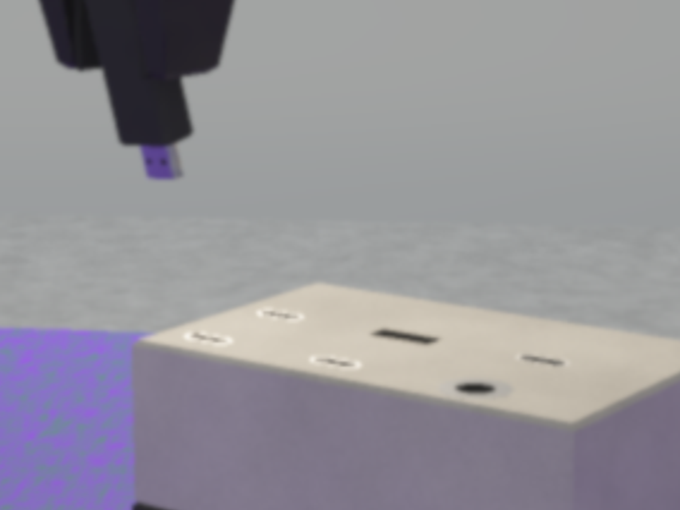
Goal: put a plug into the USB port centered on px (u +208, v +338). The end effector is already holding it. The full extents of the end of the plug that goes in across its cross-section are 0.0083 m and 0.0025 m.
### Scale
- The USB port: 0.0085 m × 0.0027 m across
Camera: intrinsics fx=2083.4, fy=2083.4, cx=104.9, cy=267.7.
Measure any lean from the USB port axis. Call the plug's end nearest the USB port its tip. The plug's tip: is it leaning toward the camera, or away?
away

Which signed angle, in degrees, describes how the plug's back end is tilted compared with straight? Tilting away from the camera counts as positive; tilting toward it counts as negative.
-5°

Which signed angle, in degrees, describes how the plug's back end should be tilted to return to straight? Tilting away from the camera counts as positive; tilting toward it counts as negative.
+5°

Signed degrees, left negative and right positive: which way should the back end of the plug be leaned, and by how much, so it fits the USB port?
+12°

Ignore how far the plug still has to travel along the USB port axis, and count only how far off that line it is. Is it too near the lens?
Yes

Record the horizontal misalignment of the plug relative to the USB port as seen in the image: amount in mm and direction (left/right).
7.2 mm left

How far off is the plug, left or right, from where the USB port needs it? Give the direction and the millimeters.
7.2 mm left

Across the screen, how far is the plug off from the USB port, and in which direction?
7.2 mm to the left
